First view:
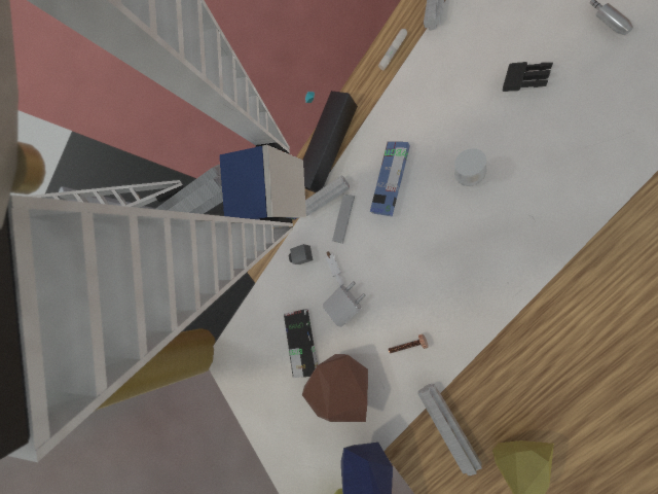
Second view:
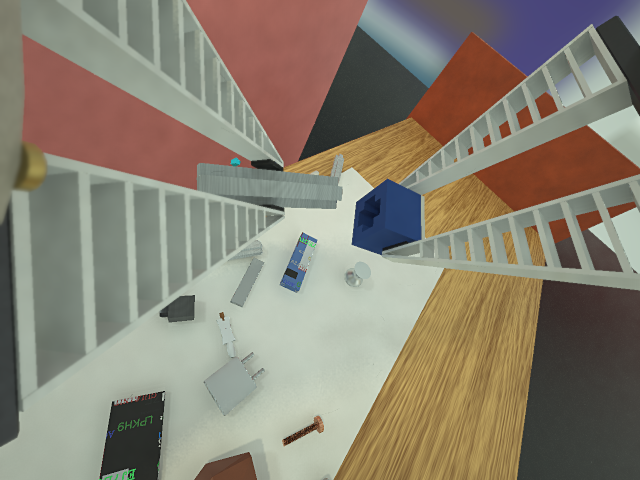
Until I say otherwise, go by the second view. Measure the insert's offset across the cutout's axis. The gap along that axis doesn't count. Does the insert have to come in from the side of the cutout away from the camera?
Yes
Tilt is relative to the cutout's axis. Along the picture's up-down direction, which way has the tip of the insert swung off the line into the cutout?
Upward
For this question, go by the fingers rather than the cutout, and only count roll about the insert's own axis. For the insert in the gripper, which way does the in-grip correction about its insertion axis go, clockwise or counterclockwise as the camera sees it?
counterclockwise
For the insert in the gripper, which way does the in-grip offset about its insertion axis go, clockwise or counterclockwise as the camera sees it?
clockwise
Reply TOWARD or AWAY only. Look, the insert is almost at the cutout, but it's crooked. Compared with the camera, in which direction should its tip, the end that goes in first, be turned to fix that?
TOWARD
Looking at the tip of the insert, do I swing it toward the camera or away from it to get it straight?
Toward
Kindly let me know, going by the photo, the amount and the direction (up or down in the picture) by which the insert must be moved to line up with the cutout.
Down, 3 mm
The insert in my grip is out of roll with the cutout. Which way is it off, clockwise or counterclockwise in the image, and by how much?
Clockwise, by 28°.
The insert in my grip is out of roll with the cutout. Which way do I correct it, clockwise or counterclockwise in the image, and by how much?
Counterclockwise, by 28°.
